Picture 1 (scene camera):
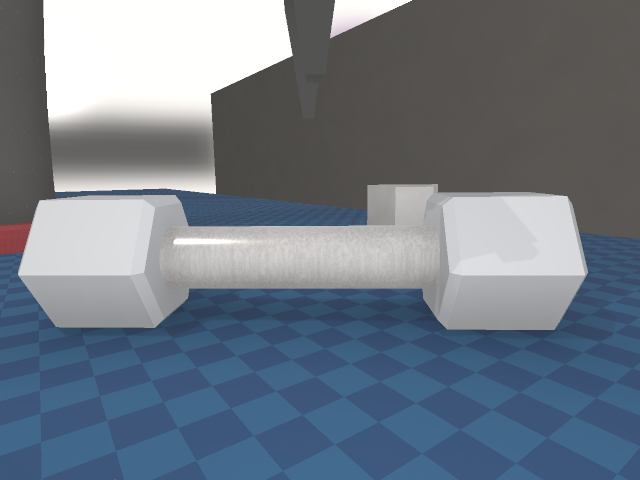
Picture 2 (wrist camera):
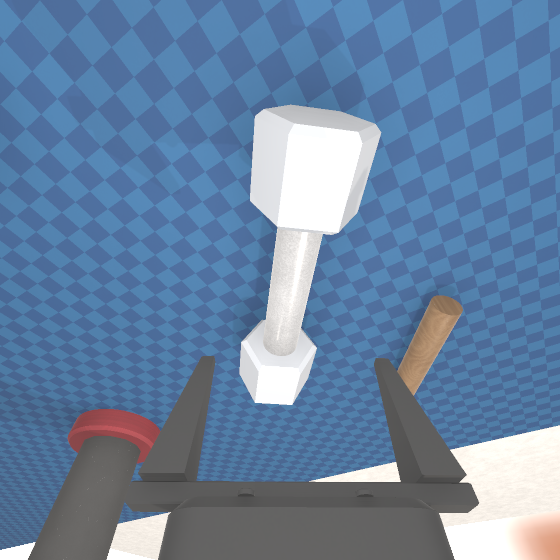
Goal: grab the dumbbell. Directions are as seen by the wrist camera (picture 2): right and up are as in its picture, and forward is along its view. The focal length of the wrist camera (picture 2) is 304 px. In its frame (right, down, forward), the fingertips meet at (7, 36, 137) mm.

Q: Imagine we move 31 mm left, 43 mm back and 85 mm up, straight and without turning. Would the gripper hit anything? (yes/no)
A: no
